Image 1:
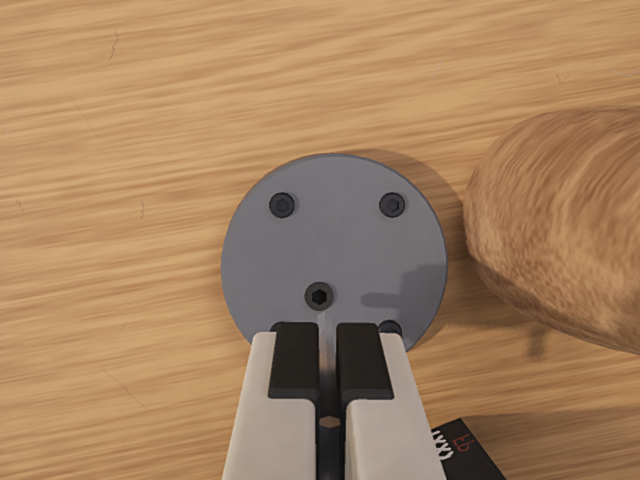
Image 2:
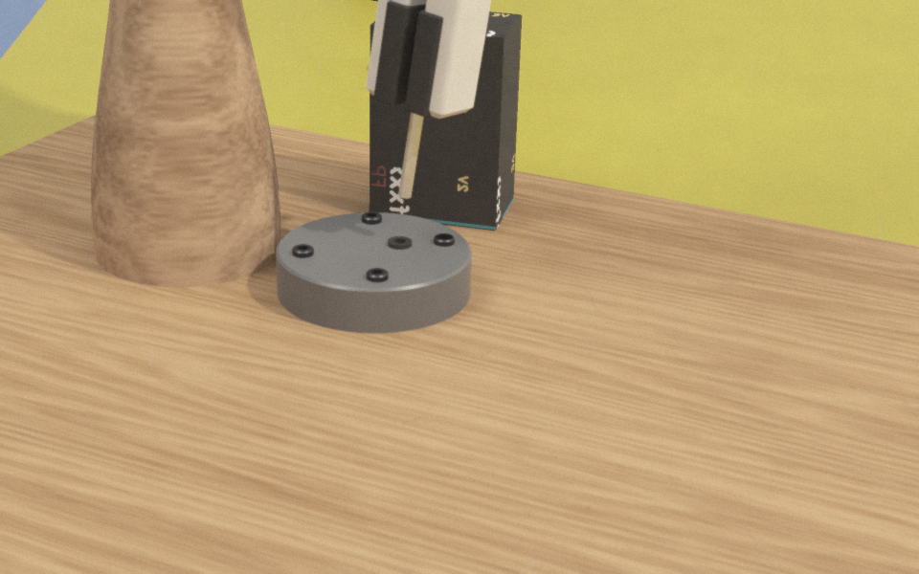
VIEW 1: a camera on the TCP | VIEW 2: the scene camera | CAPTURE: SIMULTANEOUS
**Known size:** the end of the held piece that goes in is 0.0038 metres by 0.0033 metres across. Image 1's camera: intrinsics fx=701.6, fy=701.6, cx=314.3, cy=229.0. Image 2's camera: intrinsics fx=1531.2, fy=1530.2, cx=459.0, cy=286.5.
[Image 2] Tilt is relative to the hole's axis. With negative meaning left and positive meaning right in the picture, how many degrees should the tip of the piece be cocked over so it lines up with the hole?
7.5°
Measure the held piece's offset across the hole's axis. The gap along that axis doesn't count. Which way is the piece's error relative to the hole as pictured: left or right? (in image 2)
Right
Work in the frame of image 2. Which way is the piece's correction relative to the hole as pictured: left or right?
Left
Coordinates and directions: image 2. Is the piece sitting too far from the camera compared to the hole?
Yes
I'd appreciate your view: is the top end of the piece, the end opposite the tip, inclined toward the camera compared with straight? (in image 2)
No
